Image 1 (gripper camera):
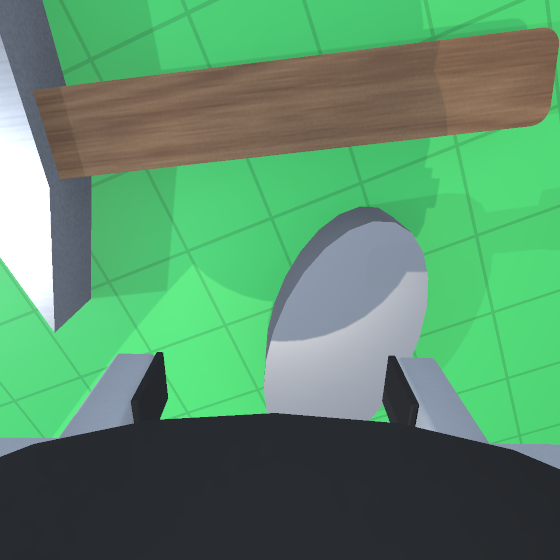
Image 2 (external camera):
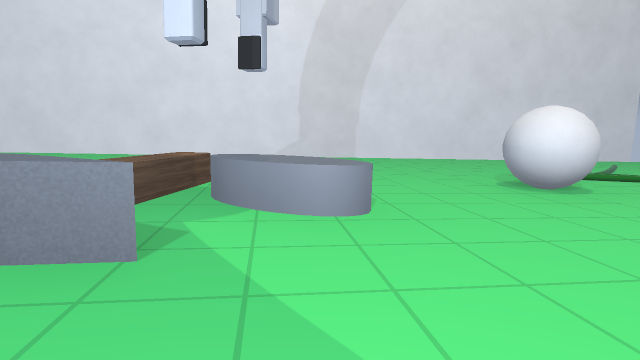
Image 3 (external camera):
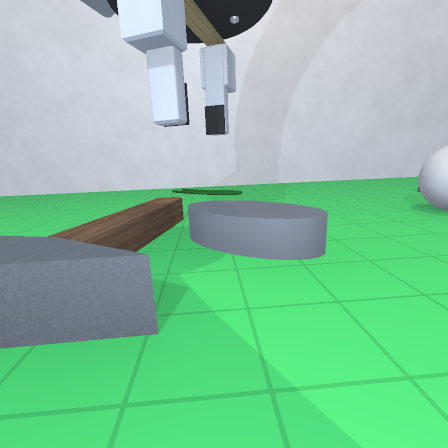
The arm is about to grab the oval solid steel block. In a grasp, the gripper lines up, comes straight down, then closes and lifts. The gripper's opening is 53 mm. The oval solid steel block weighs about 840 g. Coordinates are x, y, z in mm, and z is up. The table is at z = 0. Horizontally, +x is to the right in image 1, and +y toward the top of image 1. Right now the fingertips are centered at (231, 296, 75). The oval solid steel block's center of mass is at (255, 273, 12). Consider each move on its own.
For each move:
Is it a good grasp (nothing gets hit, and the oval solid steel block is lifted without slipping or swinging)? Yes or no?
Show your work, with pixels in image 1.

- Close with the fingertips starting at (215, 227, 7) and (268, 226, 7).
Open fingertips: (243, 413) and (356, 415)
Their height above the table: 7 mm
Way in: clear.
The fingers overlap it by 18 mm from their tips.
They meet a corner or a slope.
That's too steep for friction to hold.
Answer: No

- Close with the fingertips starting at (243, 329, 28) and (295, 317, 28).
Open fingertips: (316, 204) and (470, 240)
Their height above the table: 28 mm
Way in: clear.
Between the pads: nothing. They close 4 mm short of it.
Answer: No
